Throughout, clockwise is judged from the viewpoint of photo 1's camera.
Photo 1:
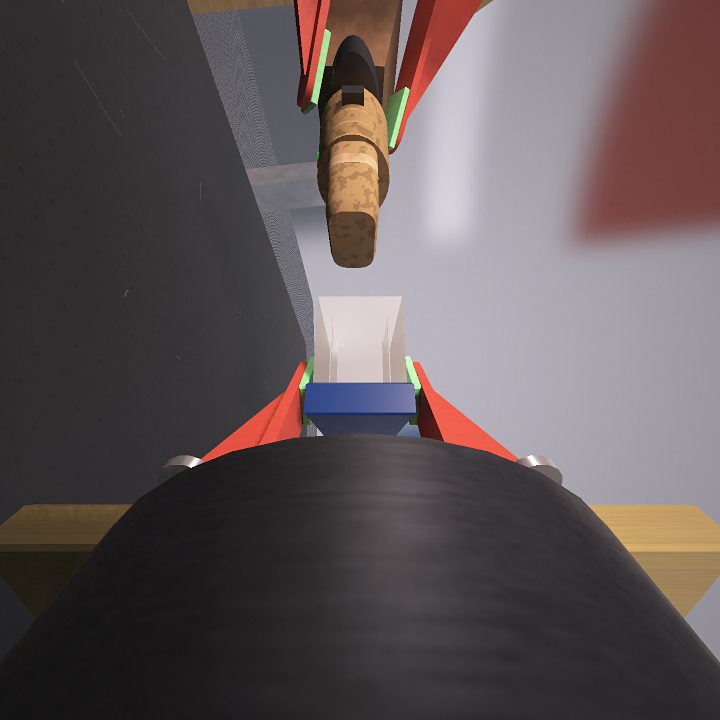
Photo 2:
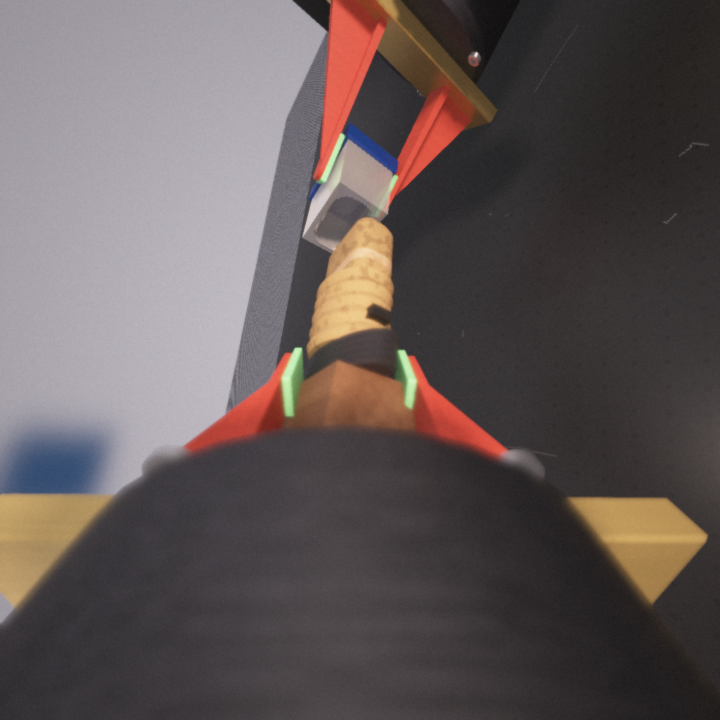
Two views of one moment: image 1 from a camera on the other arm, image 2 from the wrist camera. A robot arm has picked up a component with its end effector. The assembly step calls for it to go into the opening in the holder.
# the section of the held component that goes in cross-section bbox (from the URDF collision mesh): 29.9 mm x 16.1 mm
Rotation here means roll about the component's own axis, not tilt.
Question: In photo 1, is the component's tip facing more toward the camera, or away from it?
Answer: toward
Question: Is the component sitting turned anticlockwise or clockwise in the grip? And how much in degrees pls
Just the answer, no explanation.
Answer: 31° anticlockwise
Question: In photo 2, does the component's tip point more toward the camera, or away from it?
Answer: away
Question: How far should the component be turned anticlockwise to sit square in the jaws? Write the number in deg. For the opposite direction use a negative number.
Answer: -31
